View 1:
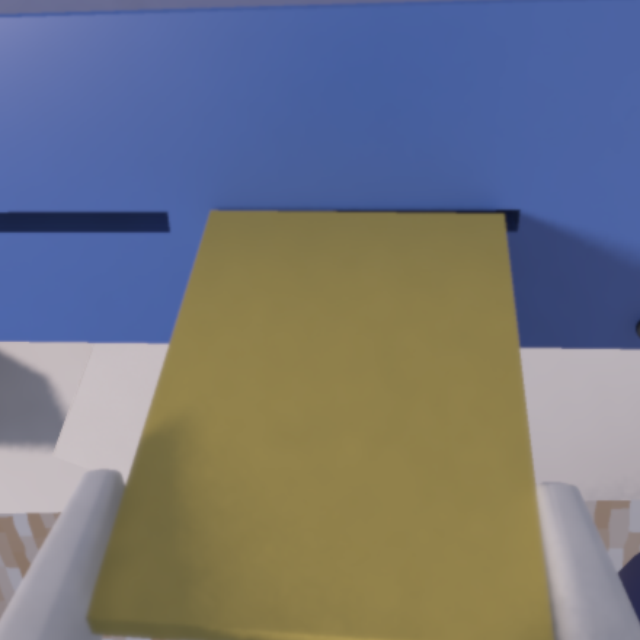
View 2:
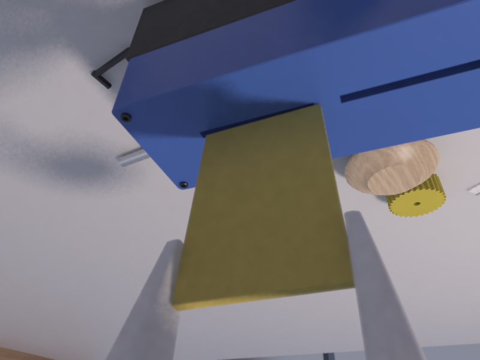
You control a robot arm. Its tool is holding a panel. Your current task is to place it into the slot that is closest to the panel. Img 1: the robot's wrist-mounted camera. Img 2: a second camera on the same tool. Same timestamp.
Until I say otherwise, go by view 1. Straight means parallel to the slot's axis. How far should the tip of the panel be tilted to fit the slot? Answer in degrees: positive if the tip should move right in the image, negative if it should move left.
-2°
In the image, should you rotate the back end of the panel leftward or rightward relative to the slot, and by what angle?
Rightward, 2°
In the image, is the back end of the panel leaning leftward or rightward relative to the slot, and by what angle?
Leftward, 2°
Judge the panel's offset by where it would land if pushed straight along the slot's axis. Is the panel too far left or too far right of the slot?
left
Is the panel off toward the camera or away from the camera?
toward the camera
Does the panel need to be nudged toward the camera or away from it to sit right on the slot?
Away from it
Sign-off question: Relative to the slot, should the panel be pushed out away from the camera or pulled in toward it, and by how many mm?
Out away from the camera, 0.7 mm
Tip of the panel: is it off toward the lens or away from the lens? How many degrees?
Toward the lens, 10°
